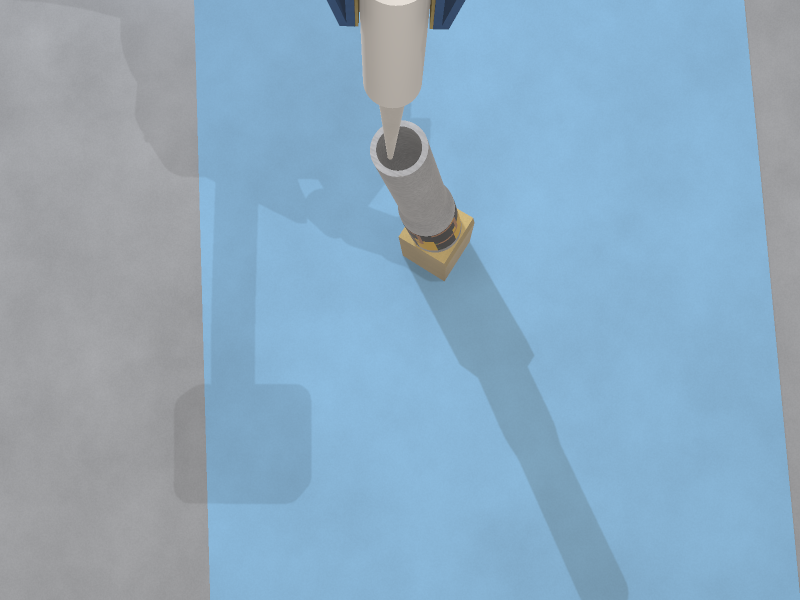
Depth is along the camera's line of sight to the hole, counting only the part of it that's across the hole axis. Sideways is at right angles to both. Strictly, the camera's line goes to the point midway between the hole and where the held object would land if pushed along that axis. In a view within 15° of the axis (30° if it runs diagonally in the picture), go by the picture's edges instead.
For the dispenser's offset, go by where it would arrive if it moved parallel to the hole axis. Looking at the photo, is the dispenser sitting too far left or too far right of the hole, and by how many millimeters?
Too far left, 4 mm
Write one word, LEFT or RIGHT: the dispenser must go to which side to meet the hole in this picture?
RIGHT
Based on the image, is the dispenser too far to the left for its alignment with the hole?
Yes
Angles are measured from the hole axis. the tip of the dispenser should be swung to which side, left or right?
right
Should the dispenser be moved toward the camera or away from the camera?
away from the camera
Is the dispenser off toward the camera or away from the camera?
toward the camera
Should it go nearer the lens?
No
